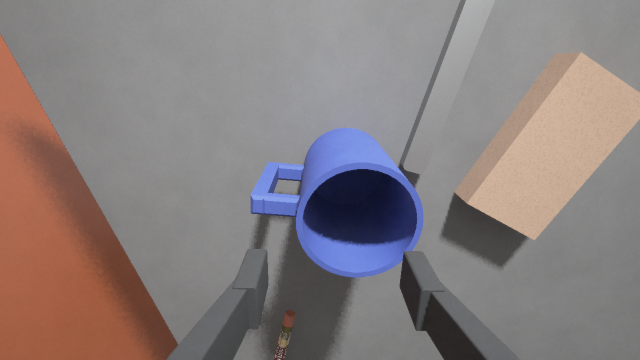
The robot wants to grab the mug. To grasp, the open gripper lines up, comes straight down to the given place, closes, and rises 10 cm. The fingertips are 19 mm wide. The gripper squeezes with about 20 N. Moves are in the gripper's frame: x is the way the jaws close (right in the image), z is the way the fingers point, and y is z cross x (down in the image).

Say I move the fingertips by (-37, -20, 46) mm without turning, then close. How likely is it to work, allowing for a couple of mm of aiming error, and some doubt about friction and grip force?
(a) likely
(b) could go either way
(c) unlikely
a

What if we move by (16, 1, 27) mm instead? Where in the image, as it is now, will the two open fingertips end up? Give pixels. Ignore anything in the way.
(301, 243) and (416, 244)

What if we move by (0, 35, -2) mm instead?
(269, 326) and (395, 327)
